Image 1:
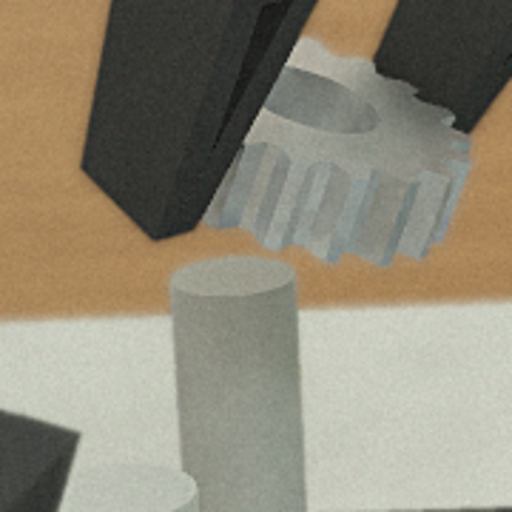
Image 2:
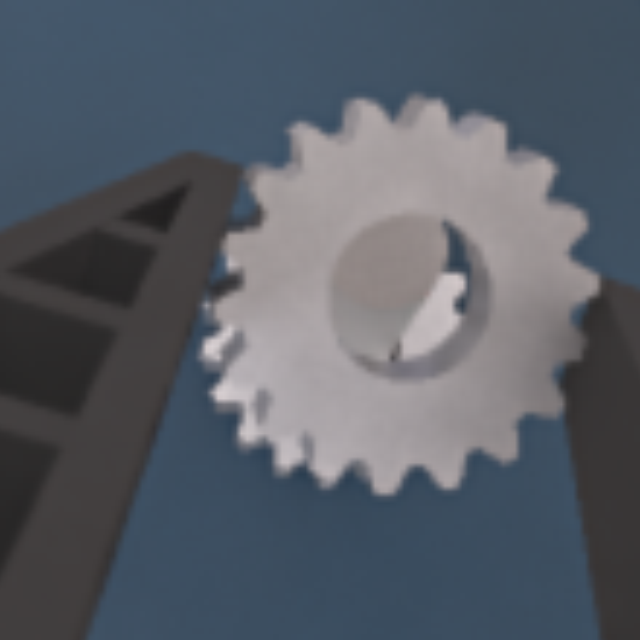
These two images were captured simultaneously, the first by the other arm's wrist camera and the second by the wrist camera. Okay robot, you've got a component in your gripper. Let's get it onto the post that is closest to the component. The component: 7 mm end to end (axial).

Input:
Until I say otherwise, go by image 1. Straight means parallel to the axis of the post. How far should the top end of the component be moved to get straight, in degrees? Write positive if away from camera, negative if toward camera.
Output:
+7°
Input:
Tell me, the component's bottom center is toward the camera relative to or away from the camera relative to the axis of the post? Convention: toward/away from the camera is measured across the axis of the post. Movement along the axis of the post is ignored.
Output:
toward
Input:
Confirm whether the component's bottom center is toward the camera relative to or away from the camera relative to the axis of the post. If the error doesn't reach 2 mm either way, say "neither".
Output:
toward
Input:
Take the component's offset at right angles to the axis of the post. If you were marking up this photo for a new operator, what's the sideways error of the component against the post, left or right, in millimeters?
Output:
Right, 4 mm
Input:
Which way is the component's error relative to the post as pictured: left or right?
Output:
Right
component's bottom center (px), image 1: [278, 179]
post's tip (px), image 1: [232, 275]
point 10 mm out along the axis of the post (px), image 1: [226, 159]
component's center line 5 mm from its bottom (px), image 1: [297, 124]
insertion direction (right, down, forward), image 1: [0.01, 0.96, 0.28]
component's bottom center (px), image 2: [393, 280]
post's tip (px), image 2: [385, 245]
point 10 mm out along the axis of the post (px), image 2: [399, 215]
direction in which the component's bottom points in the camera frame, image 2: [-0.18, 0.03, 0.98]
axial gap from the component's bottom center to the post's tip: 9 mm
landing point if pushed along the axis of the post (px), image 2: [381, 304]
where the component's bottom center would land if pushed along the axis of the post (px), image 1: [283, 282]
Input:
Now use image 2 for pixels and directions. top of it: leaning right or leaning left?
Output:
right
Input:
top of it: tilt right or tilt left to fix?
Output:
left
